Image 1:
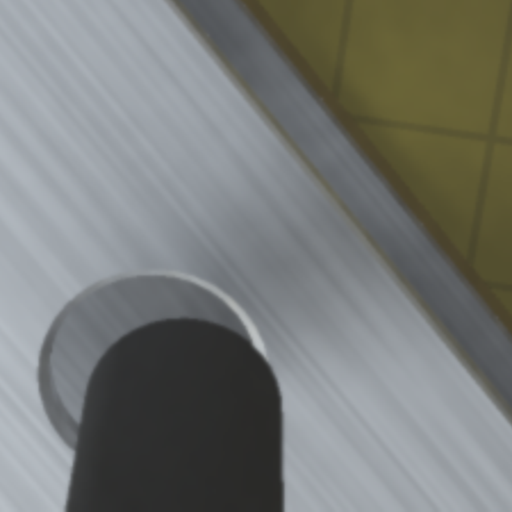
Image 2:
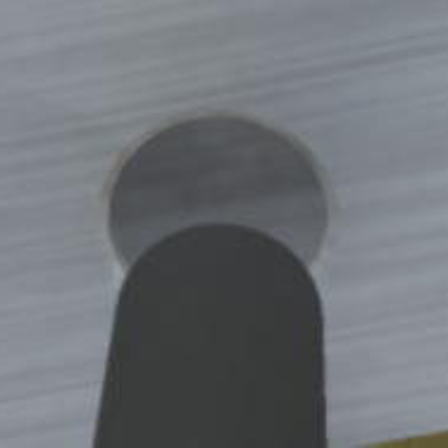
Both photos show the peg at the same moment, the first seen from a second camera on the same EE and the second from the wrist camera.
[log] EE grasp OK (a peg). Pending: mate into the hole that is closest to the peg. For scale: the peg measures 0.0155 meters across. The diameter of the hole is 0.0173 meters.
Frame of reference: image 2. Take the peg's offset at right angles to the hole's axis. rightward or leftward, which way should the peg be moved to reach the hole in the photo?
leftward
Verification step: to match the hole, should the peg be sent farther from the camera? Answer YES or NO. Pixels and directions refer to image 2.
NO
